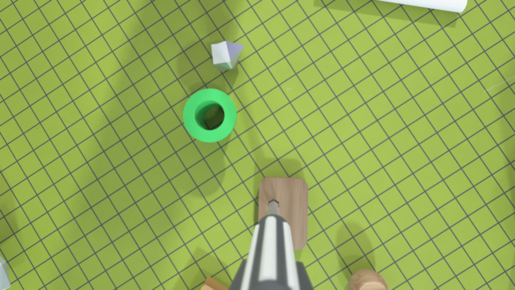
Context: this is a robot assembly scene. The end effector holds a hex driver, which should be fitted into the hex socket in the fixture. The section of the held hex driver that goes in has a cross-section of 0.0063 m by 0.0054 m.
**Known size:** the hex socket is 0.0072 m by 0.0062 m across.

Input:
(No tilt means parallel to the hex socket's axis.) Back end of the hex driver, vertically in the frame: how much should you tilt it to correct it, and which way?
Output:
4.4°, up

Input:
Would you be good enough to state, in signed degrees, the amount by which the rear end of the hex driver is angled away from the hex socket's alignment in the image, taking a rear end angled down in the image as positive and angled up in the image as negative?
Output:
+4.4°

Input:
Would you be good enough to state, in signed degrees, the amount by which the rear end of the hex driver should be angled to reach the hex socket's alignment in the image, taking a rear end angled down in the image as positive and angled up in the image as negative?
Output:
-4.4°
